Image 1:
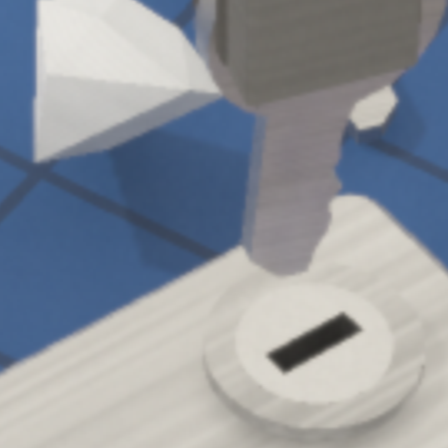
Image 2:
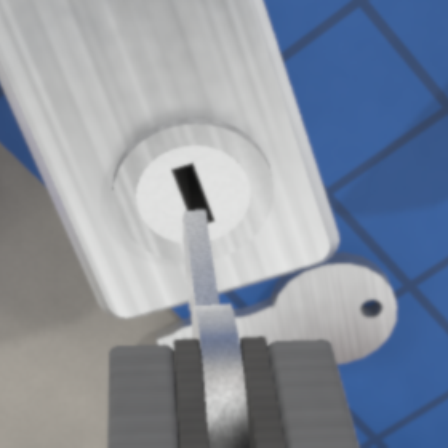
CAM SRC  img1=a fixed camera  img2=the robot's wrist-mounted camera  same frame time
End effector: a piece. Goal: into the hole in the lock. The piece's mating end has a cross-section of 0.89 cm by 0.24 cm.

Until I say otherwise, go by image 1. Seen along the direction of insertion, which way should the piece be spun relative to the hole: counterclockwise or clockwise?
It should be spun counterclockwise.

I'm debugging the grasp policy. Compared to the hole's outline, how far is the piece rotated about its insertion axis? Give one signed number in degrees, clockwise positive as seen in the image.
17°

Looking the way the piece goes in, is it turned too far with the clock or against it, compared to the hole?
With it

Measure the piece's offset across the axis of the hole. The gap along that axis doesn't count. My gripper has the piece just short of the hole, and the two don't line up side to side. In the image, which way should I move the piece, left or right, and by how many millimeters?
Right, 3.0 mm

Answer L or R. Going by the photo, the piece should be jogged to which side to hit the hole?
R

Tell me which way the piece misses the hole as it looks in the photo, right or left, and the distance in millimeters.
Left, 3.0 millimeters

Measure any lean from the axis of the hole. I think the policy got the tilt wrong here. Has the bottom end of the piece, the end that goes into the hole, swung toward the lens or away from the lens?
toward

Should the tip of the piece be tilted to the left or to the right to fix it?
The tip should be tilted to the right.

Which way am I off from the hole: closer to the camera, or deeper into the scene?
Closer to the camera.

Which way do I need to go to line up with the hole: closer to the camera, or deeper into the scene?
Deeper into the scene.

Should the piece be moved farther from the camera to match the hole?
Yes
